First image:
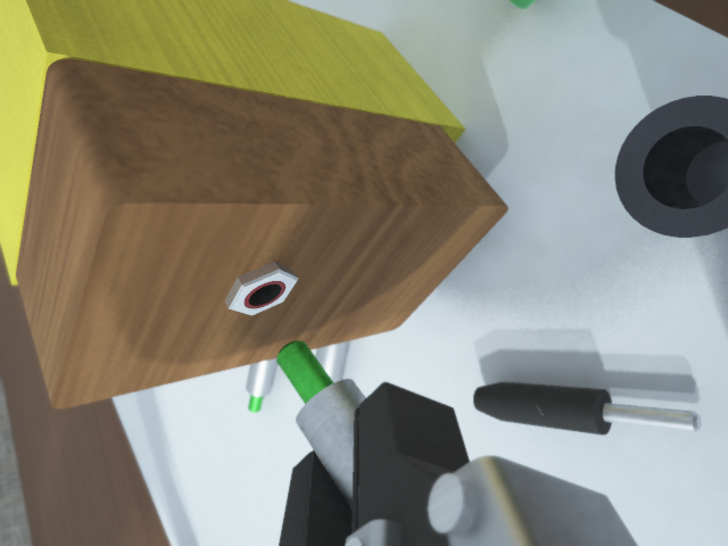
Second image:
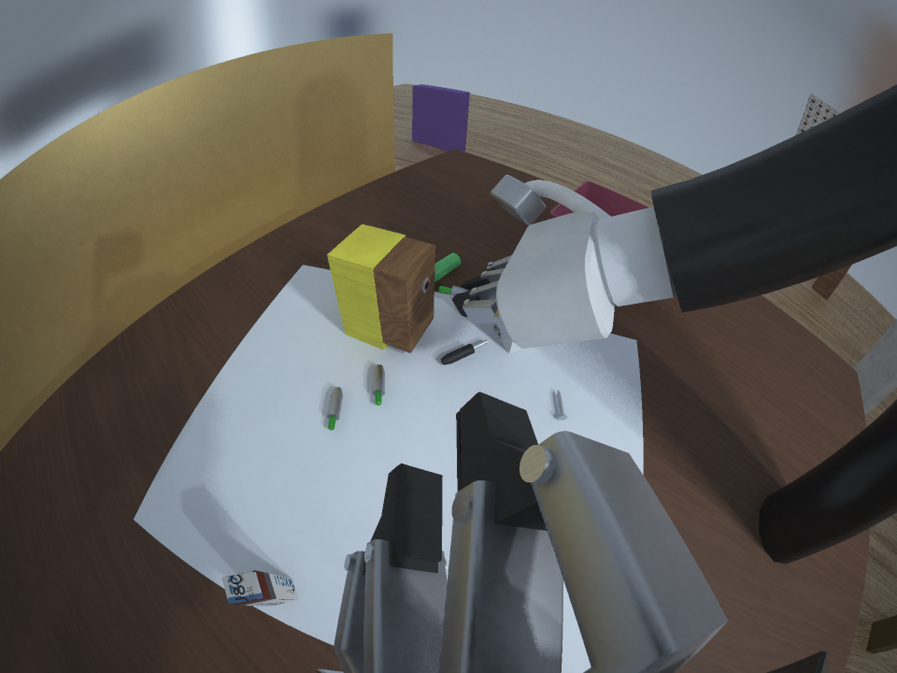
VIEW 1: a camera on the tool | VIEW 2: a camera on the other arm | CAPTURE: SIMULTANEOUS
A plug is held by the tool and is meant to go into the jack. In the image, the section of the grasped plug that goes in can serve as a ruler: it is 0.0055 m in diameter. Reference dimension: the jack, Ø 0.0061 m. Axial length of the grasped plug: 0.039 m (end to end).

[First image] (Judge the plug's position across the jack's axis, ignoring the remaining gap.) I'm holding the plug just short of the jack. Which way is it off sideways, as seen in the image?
Left.
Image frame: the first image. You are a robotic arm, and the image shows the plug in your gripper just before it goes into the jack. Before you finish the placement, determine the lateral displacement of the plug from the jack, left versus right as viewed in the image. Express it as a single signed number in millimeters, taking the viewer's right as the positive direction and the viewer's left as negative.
-0.6 mm
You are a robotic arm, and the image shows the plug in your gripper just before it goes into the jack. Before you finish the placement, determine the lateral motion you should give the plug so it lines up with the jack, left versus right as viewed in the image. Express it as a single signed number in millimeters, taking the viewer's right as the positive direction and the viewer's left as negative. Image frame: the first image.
+0.6 mm
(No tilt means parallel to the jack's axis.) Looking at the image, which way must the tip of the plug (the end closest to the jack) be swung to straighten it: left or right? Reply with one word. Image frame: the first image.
right
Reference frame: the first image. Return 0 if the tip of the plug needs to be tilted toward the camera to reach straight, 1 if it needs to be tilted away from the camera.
0
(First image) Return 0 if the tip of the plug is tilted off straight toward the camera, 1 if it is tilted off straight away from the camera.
1
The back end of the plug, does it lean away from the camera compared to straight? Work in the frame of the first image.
No
